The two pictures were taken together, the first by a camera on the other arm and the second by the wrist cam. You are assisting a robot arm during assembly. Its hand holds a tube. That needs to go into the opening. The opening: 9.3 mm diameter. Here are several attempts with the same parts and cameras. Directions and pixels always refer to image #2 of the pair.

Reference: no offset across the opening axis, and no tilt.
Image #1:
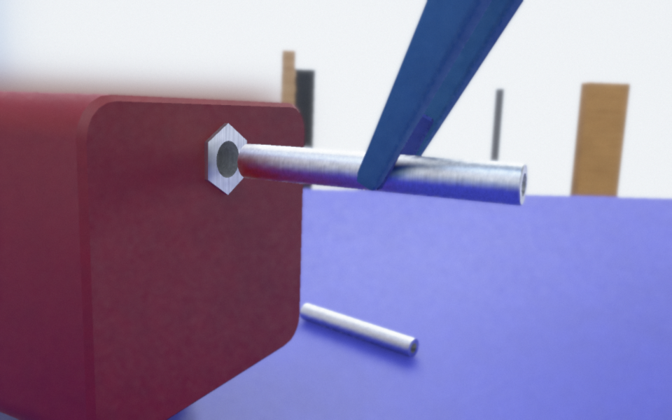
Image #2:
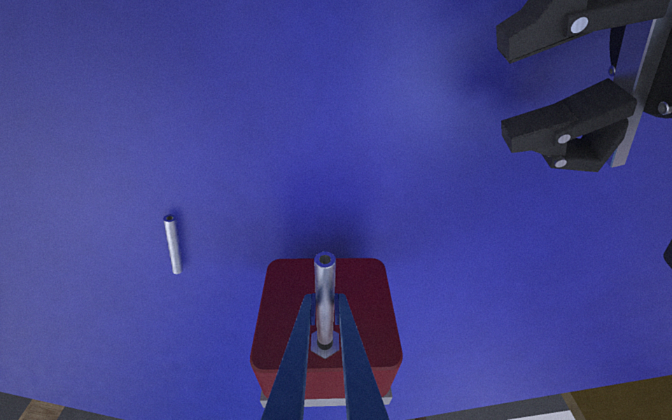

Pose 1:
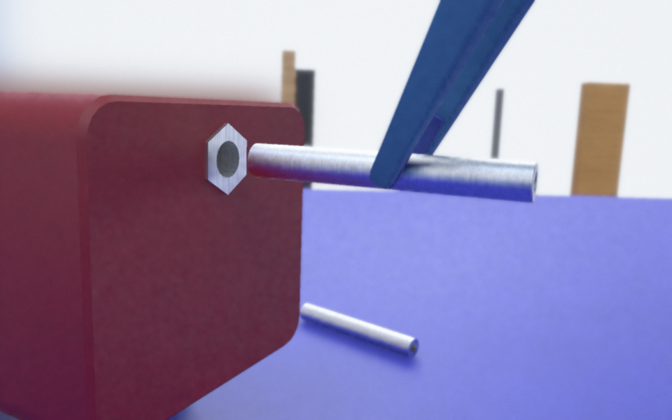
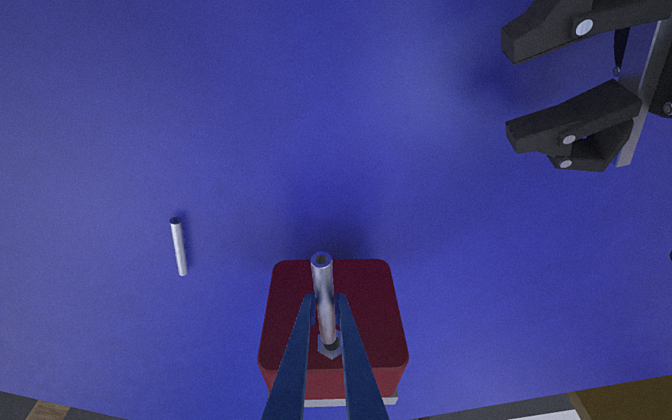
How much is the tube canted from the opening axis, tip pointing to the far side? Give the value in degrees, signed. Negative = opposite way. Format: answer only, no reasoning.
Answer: 0

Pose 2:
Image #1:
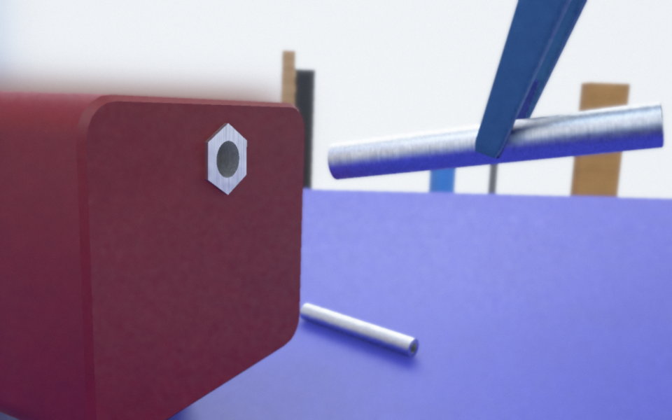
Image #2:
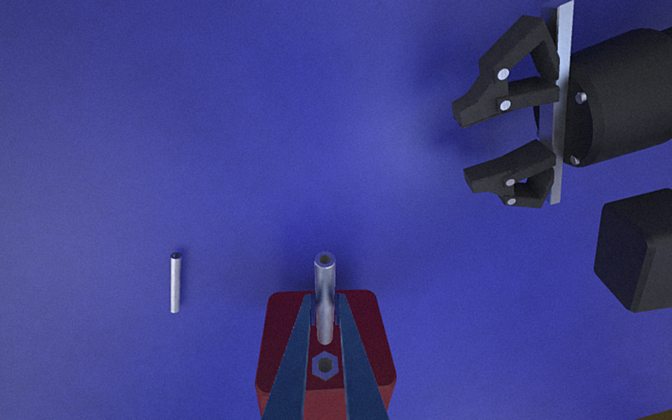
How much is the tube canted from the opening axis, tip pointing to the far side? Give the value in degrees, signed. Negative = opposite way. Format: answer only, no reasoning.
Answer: +10
